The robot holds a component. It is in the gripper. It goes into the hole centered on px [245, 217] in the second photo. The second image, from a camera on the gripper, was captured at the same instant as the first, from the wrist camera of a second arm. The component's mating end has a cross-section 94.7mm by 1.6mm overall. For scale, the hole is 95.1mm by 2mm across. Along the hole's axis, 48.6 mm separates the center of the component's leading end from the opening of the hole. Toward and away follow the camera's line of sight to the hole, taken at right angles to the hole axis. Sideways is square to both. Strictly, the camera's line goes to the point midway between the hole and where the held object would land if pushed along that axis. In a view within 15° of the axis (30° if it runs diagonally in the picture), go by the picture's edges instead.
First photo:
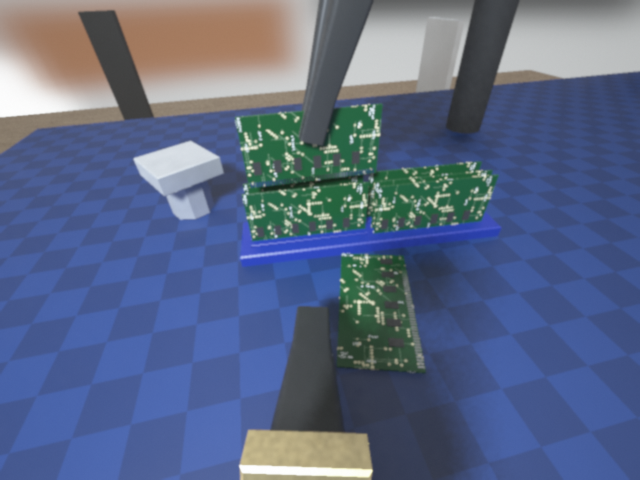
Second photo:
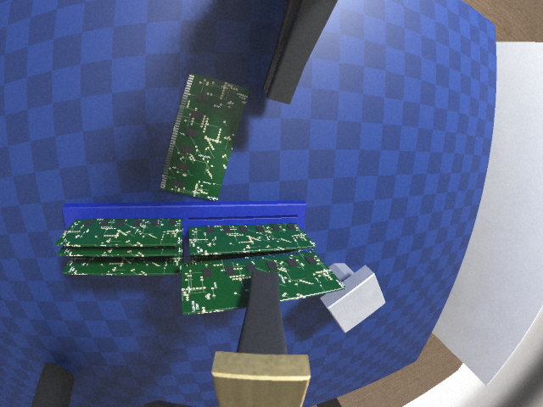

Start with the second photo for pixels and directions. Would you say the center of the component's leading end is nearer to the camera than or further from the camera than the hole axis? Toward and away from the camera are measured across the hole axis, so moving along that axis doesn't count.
further

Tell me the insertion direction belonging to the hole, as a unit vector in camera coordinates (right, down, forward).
[-0.29, -0.34, 0.90]

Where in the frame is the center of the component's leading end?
(250, 257)

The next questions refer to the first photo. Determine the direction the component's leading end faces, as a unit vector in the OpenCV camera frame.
[0.03, 0.77, 0.64]

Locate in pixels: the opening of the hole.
(310, 239)

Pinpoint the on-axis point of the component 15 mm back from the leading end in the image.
(313, 160)

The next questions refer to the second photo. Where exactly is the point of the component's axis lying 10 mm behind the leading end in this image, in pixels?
(253, 265)

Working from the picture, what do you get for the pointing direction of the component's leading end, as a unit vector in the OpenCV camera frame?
[-0.29, -0.33, 0.90]

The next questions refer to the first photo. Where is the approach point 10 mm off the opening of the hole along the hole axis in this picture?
(310, 230)

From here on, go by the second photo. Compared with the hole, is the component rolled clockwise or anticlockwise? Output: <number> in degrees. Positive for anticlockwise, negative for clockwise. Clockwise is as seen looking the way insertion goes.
3

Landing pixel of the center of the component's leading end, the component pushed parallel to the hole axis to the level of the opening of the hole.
(237, 228)

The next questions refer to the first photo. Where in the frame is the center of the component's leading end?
(314, 179)

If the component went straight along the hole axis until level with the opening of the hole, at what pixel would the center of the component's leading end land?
(316, 231)

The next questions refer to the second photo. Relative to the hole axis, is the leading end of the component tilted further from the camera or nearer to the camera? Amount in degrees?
0°
